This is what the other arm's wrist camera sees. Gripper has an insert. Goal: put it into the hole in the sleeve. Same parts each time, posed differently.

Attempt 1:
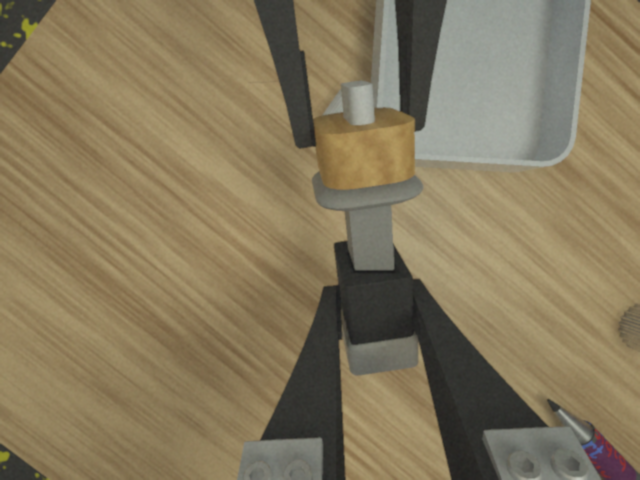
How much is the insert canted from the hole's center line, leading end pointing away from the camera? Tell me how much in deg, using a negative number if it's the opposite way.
0.0
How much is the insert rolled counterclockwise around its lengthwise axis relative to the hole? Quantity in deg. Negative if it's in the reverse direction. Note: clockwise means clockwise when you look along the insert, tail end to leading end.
0.0
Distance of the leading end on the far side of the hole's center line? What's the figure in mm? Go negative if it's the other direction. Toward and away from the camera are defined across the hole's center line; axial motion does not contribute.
0.0
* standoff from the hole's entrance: 0.1 mm

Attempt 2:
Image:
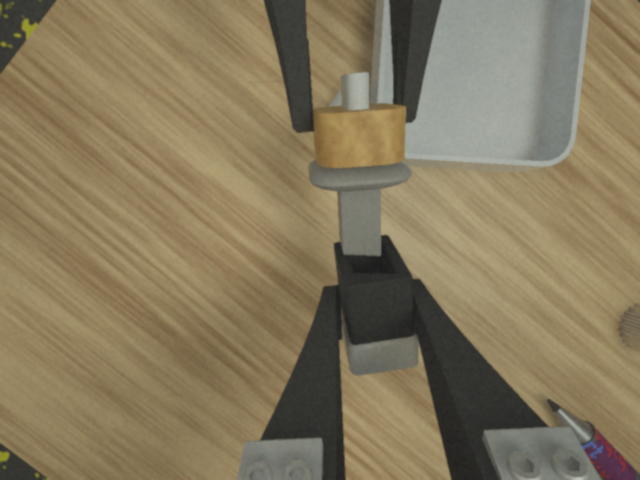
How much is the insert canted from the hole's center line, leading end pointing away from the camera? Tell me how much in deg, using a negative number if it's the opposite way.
-4.2
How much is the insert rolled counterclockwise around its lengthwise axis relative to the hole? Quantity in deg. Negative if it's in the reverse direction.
-1.5
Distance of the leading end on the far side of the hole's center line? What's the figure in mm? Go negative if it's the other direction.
5.9
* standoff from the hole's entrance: 2.5 mm

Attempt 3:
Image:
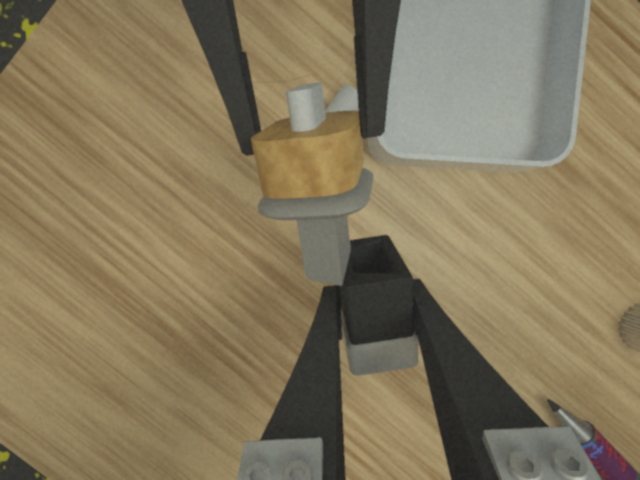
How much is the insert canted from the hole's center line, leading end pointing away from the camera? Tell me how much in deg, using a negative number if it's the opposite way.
0.0
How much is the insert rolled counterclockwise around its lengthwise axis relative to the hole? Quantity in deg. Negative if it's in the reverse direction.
-15.4
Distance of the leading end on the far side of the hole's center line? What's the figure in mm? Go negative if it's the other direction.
-7.7
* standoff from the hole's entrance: 1.8 mm

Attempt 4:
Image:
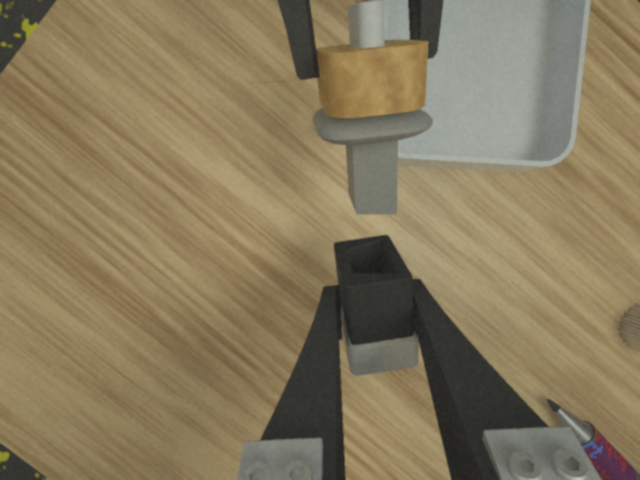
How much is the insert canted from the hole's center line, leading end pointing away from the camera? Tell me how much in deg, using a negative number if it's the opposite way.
3.0
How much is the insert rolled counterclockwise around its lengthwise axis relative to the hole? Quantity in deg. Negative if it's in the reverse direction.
0.0
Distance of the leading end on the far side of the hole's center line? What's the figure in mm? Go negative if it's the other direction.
2.9
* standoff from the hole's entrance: 20.1 mm

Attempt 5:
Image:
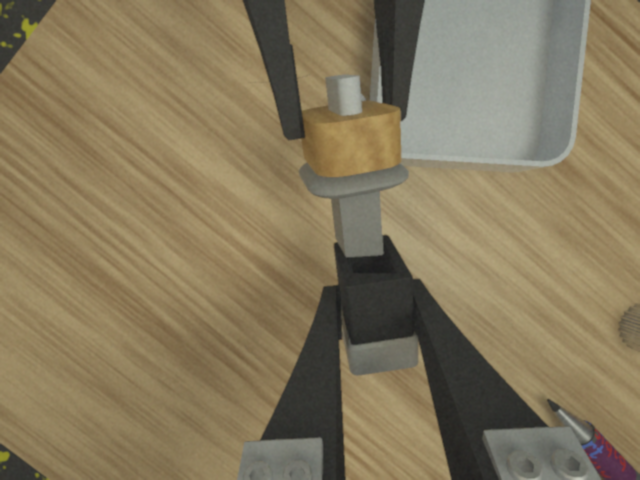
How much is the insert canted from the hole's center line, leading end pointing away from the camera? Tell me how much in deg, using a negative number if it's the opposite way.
0.0
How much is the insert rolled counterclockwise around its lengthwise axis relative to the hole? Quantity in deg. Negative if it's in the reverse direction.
6.8
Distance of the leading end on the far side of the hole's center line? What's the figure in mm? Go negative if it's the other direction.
6.3
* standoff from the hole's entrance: 2.3 mm

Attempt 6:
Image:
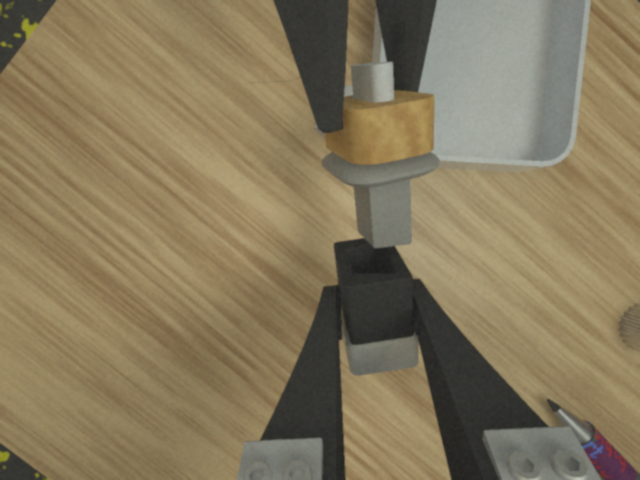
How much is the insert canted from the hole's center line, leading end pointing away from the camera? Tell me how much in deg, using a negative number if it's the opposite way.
0.0
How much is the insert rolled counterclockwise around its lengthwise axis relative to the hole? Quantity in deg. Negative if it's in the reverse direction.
12.0
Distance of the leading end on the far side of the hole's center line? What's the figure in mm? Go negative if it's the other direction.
7.6
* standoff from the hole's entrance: 4.6 mm

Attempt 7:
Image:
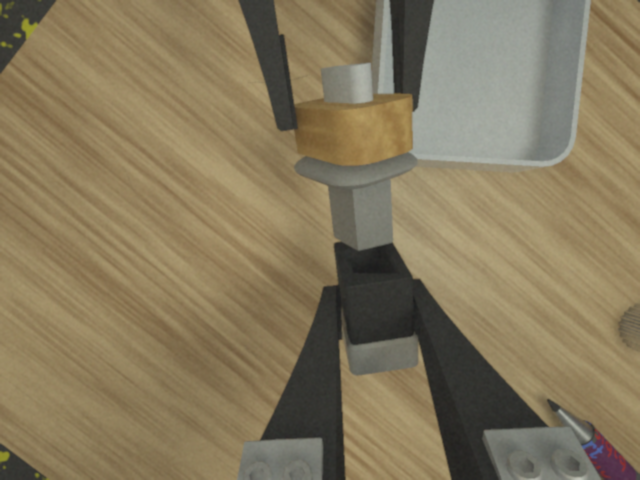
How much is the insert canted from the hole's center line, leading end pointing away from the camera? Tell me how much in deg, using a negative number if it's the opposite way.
0.0
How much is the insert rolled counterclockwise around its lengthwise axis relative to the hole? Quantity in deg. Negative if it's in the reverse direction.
27.1
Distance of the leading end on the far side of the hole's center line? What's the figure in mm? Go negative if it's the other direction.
5.9
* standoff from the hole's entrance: 5.2 mm

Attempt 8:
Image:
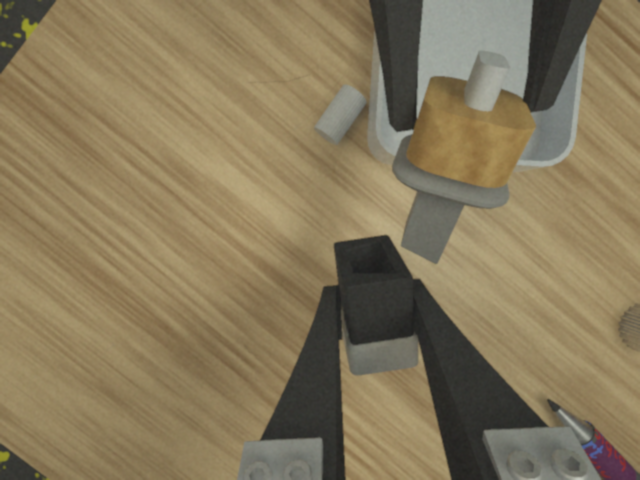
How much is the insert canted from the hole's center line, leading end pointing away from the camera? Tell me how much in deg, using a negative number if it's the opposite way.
9.4
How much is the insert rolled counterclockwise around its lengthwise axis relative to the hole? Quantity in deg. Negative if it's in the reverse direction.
-21.9
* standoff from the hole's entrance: 6.0 mm
